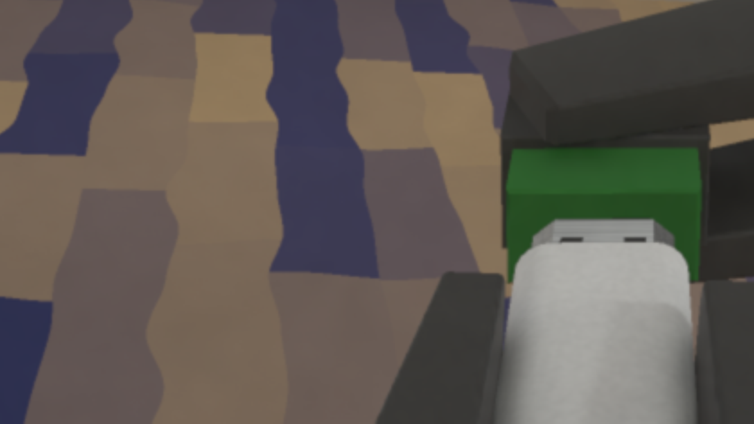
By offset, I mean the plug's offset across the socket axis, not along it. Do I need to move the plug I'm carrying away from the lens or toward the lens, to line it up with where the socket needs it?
I need to move it away from the lens.
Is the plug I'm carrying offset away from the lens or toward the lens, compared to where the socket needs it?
It's offset toward the lens.
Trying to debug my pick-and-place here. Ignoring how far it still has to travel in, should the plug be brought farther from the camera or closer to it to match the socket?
Farther
